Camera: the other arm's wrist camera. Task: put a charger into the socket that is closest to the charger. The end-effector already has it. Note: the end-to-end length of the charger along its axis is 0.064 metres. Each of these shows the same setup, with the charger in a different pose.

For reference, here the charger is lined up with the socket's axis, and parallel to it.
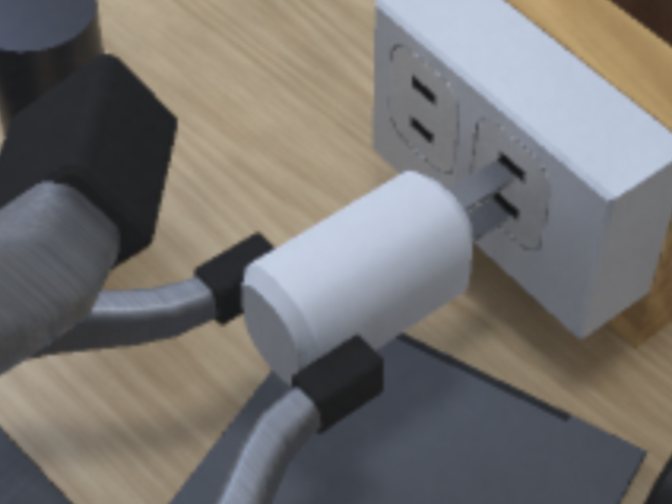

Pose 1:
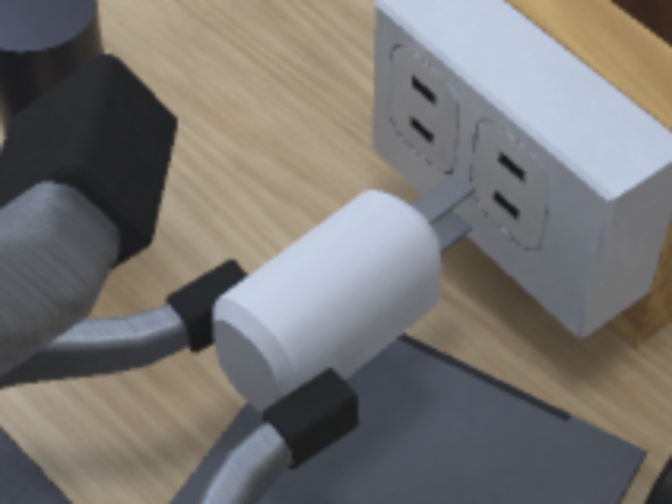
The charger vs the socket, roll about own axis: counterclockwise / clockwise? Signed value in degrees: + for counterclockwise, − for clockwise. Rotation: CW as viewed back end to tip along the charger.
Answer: 1
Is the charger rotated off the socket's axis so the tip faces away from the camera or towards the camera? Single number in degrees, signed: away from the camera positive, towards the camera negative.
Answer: 4
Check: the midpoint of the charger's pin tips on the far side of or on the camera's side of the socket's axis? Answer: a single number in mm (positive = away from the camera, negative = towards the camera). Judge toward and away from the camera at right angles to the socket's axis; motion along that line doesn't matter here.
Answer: 1.3
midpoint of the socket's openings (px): x=508, y=186
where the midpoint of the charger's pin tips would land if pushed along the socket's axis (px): x=500, y=178
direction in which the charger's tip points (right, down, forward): [0.70, -0.56, 0.45]

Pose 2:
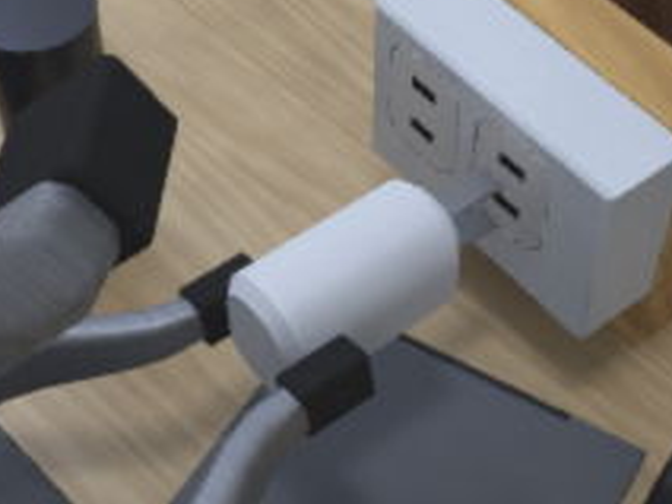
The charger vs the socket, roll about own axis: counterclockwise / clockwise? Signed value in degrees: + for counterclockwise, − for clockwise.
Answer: 0
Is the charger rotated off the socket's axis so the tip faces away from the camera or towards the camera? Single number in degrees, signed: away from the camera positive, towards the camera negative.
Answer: 0
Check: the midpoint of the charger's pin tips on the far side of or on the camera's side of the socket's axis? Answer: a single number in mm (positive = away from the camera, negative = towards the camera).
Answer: 0.0
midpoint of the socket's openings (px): x=508, y=186
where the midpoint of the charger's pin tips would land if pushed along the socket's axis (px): x=508, y=186
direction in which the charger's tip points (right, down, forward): [0.77, -0.50, 0.39]

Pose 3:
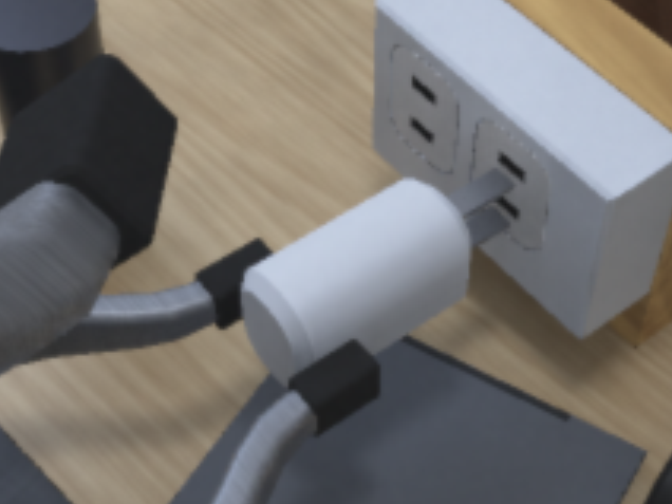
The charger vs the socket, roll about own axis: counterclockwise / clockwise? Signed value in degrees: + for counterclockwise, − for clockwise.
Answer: 1
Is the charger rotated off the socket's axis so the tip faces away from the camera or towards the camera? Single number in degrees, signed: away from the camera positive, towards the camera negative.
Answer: -1
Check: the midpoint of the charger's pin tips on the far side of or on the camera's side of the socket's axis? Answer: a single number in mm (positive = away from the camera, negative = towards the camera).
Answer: 2.5
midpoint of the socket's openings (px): x=508, y=186
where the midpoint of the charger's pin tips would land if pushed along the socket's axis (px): x=507, y=194
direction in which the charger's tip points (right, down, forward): [0.79, -0.49, 0.38]

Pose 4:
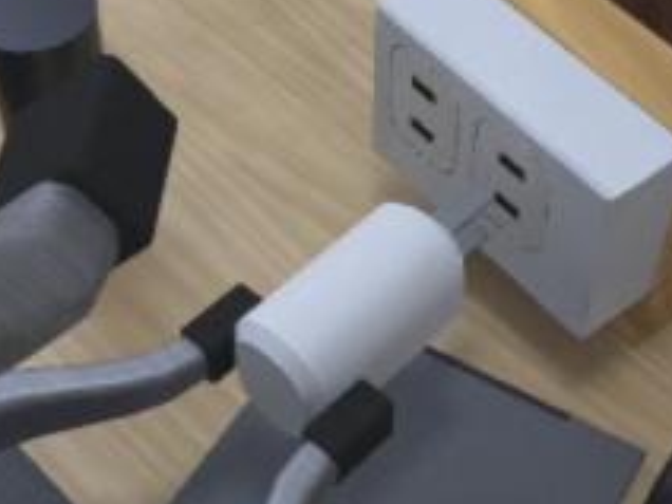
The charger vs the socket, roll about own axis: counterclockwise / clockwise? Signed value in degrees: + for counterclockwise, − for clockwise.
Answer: 0
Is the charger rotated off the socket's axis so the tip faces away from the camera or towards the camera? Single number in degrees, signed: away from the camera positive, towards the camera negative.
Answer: 4
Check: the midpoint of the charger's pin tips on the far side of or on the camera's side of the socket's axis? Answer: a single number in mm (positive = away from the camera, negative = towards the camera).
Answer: -4.1
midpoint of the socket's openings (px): x=508, y=186
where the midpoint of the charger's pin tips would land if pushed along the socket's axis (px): x=519, y=185
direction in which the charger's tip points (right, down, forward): [0.68, -0.58, 0.45]

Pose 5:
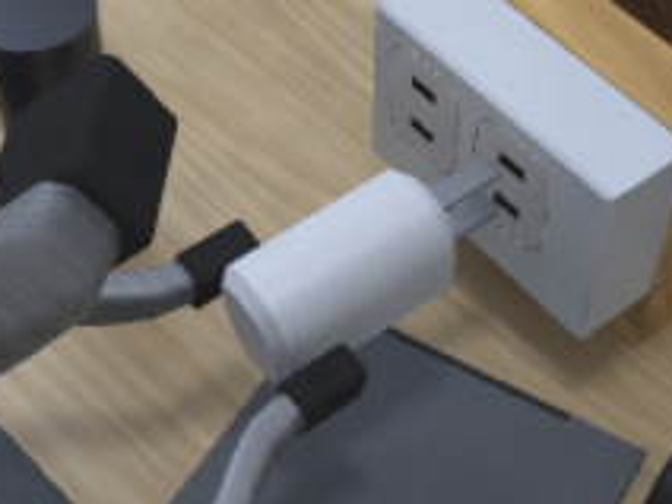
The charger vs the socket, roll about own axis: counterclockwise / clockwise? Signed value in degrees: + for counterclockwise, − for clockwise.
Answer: 0
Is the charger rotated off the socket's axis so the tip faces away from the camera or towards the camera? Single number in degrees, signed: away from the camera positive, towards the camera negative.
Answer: -6
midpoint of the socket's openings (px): x=508, y=186
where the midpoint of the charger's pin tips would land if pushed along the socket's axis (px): x=503, y=177
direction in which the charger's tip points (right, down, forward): [0.81, -0.52, 0.29]

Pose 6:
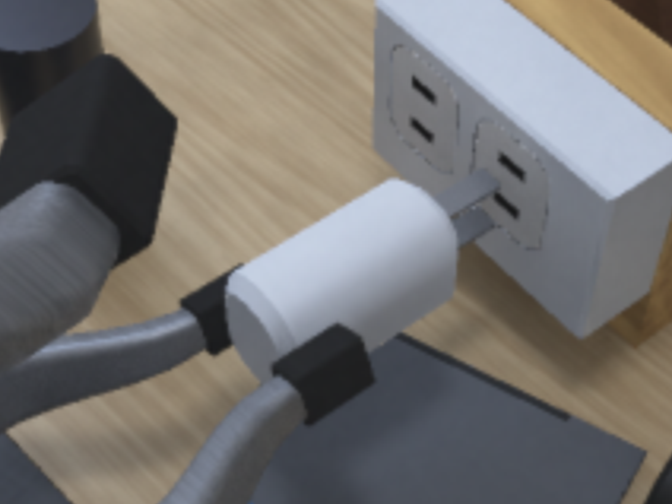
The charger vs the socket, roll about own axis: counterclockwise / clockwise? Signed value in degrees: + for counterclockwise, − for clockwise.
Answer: 0
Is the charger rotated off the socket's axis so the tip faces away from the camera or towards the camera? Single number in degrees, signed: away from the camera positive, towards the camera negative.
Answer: 0
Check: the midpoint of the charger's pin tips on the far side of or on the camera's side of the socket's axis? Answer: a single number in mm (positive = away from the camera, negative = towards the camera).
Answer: 0.3
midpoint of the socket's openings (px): x=508, y=186
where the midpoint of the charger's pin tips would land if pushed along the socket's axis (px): x=507, y=185
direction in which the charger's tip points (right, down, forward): [0.77, -0.50, 0.39]

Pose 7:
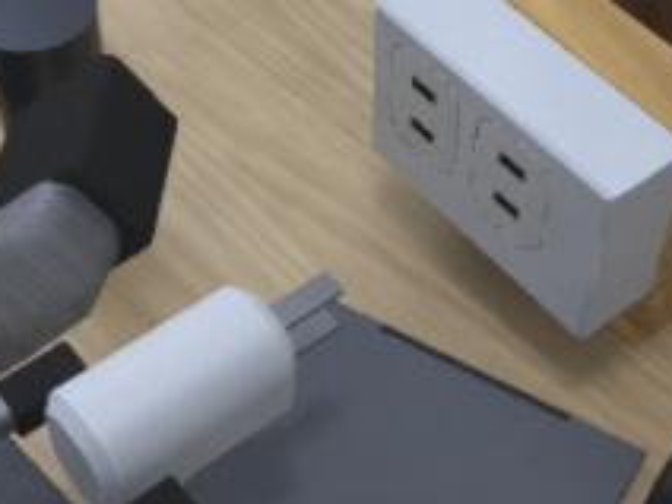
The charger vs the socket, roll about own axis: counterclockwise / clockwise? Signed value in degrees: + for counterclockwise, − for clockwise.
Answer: -3
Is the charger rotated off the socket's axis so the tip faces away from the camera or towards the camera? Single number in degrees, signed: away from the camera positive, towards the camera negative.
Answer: 2
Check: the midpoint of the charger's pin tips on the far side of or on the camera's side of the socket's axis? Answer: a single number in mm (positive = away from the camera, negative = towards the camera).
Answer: 5.6
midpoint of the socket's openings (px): x=508, y=186
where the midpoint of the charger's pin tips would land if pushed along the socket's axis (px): x=499, y=195
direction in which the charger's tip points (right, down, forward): [0.76, -0.50, 0.43]
